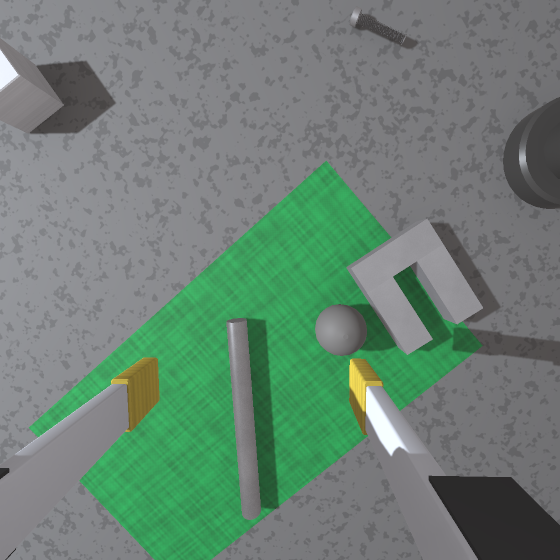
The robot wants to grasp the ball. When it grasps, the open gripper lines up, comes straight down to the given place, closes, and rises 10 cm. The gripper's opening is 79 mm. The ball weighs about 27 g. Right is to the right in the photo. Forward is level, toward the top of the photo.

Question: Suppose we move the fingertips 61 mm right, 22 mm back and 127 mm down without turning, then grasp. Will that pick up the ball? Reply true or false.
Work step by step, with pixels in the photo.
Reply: Open fingertips: (296, 341) and (388, 341)
Their height above the table: 25 mm
Way in: clear.
The fingers overlap it by 19 mm from their tips.
Width at the pads: 43 mm
Once gripped, the pads press on it about 15° from head-on.
Weight: about 27 g
Center of mass: (340, 329), 9 mm horizontally from the middle of where it's gripped
The pads can hold that.
Answer: true
